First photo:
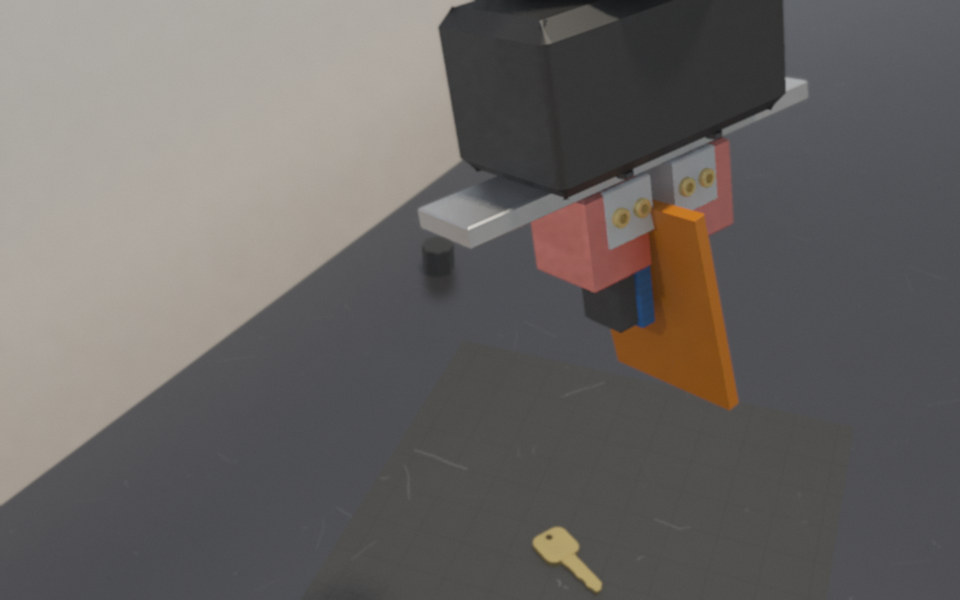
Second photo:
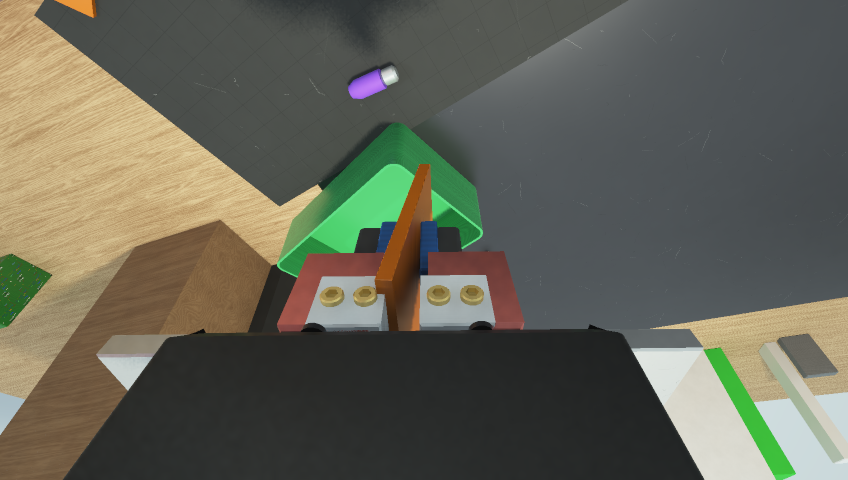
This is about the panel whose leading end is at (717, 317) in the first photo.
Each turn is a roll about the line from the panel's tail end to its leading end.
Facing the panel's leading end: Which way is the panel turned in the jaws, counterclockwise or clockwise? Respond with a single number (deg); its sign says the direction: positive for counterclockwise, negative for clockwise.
8
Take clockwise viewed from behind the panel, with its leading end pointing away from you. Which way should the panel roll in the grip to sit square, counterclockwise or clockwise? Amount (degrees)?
8° counterclockwise
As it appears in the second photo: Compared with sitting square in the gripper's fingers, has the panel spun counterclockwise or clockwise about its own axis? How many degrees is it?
8° clockwise
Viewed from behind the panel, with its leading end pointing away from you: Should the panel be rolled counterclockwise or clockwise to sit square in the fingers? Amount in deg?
8° counterclockwise
